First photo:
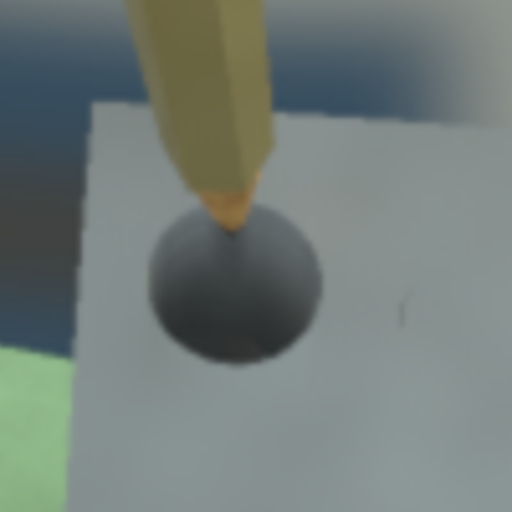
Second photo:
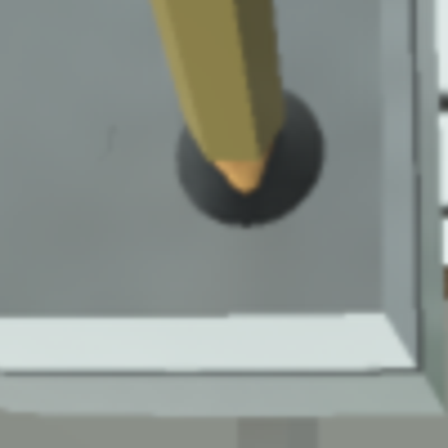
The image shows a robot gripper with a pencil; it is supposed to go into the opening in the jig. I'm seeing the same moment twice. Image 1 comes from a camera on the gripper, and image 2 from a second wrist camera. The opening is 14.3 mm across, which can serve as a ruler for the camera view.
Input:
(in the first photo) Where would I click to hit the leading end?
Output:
(234, 235)
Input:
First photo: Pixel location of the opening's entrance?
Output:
(234, 281)
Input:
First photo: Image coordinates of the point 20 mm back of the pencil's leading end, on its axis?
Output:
(216, 136)
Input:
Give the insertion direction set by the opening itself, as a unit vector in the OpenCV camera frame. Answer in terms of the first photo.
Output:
[-0.13, 0.43, 0.89]
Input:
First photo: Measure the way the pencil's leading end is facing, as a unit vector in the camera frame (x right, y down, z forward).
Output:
[0.02, 0.39, 0.92]
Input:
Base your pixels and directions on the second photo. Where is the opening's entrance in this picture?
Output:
(249, 153)
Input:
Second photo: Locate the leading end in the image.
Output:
(249, 193)
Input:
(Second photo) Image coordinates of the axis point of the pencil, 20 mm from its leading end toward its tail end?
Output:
(233, 112)
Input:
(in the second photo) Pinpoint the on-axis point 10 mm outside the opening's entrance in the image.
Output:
(225, 119)
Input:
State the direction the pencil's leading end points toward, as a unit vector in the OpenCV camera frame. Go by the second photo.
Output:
[0.02, 0.39, 0.92]
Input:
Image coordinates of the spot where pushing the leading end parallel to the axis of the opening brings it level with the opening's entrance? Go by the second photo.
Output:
(249, 193)
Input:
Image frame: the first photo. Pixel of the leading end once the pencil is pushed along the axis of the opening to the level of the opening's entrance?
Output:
(234, 236)
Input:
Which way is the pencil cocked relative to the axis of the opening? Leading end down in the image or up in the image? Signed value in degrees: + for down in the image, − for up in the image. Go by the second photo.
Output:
+3
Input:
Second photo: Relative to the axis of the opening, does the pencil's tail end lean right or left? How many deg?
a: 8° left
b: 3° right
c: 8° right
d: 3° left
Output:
c
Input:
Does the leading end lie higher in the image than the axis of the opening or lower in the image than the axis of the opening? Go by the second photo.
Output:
Lower
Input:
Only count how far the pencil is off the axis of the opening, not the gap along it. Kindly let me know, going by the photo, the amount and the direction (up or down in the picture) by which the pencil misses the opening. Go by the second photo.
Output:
Down, 3.9 mm
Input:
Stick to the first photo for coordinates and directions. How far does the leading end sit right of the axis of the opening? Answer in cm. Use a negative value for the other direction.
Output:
-0.08
